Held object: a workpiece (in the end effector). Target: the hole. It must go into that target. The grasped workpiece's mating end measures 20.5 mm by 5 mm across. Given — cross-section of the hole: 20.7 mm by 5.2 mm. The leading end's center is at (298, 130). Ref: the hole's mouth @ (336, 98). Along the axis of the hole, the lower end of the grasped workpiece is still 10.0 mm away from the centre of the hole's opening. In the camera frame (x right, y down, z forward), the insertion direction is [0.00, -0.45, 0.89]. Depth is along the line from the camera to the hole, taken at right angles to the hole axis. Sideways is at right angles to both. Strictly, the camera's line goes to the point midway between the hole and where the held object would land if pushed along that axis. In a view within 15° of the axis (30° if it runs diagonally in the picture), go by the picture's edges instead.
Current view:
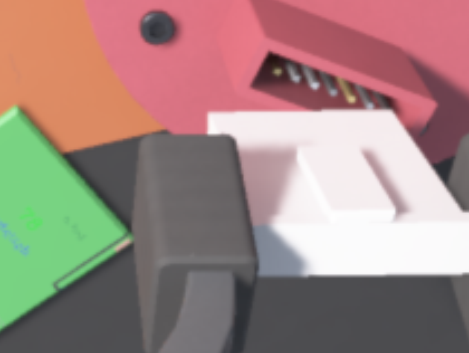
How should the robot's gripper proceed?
Tilt the workpiece's tail end 2 degrees left and 3 degrees away from the camera, pivoting on its leading end. Roll it 22 degrees clockwise, as seen from its tail end. Move the workpiece 5.5 mm right and 3.7 mm away from the camera. Then guide it straight in.
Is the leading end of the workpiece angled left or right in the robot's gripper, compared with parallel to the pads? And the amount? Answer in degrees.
1 degree left
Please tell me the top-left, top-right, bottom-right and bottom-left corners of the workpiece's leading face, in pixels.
(208, 111), (390, 109), (385, 149), (206, 152)
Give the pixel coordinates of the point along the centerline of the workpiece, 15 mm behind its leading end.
(328, 188)
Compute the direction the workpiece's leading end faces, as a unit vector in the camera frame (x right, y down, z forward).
[-0.02, -0.39, 0.92]
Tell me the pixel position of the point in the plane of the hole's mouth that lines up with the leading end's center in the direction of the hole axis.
(281, 92)
